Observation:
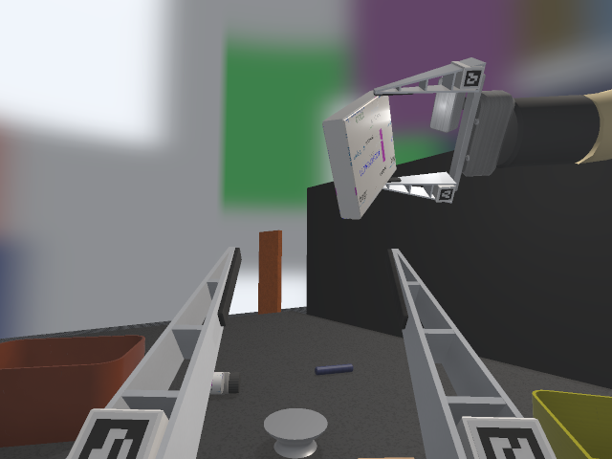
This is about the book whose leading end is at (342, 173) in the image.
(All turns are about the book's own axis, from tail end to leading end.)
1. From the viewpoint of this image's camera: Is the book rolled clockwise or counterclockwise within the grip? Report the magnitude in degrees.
Counterclockwise, 13 degrees

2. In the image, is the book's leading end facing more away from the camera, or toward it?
Toward
